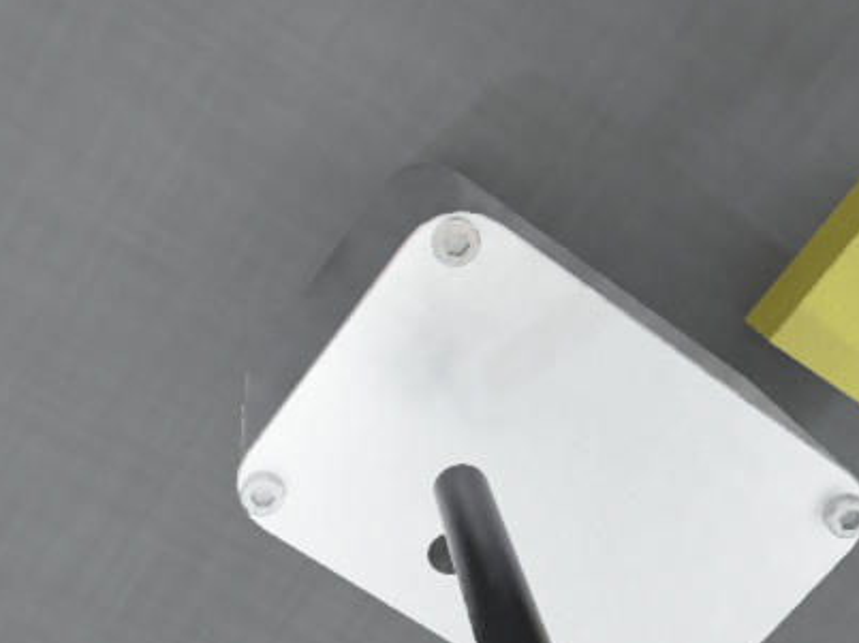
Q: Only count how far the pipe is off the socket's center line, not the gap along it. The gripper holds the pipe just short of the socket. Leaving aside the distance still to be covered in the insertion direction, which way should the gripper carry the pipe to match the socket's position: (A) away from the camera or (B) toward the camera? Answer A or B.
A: A
